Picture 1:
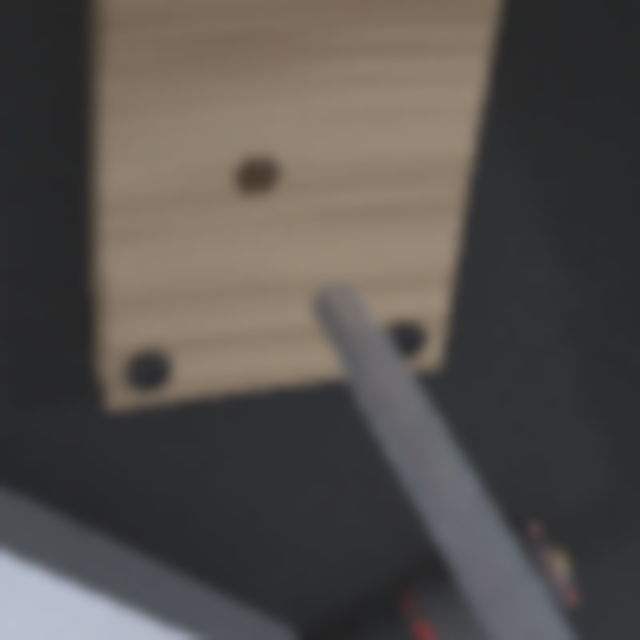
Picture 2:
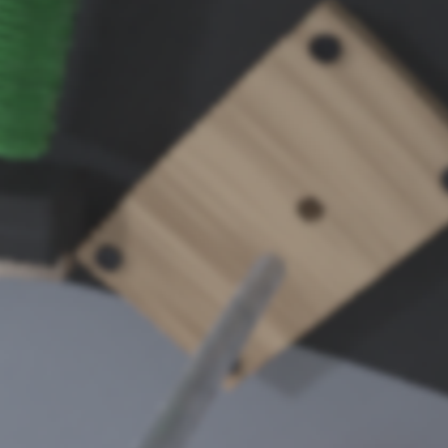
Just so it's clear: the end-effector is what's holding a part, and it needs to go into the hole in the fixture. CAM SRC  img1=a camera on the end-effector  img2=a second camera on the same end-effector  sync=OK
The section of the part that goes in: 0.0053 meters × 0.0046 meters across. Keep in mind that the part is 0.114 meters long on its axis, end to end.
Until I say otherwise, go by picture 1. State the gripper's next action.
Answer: Tilt the part's rear end 4° left, pivoting on its leading end. Roll it 6° clockwise, as seen from its rear end. Shift the part 2.4 mm left and 0.8 mm closer to the camera. Then guide it straight in.
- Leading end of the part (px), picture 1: [333, 300]
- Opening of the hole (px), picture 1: [257, 176]
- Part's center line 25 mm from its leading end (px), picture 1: [410, 430]
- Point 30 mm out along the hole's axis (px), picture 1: [308, 303]
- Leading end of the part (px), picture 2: [272, 265]
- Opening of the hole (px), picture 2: [310, 210]
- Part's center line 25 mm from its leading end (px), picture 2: [230, 332]
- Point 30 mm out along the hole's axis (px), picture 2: [284, 274]
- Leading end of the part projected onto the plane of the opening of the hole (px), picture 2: [299, 201]
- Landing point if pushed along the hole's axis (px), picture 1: [279, 173]
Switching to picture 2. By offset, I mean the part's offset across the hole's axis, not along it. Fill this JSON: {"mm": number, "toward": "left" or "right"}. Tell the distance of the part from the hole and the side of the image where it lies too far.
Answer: {"mm": 2.4, "toward": "left"}
